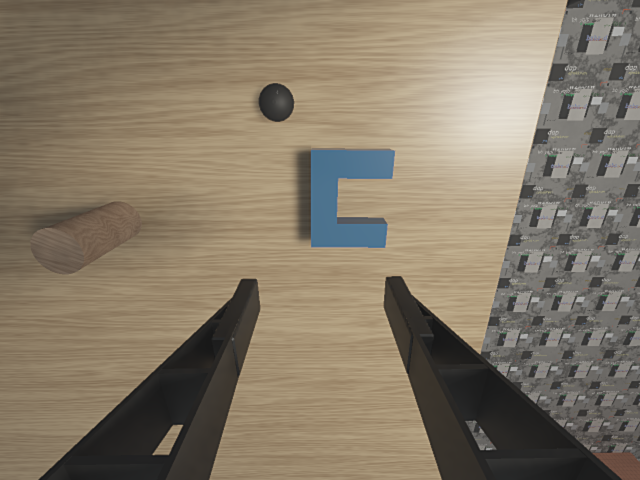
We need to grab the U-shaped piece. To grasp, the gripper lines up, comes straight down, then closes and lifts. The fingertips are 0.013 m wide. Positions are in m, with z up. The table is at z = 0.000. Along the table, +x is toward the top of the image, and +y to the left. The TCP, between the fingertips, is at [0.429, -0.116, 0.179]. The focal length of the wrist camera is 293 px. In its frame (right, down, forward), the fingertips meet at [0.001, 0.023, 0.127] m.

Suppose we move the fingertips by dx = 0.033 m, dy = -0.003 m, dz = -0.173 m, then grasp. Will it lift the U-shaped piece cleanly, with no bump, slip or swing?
No.

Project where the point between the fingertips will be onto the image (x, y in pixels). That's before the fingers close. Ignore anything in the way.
[322, 164]

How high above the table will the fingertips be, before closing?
0.007 m
